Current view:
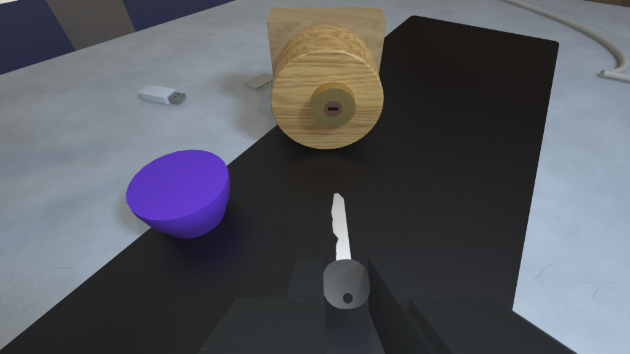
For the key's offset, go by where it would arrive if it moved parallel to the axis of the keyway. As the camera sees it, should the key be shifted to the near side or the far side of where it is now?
the far side
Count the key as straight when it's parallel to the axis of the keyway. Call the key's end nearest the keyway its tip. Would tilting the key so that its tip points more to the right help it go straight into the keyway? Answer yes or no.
yes
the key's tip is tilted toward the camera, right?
yes
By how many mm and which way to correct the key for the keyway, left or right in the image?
1.2 mm right
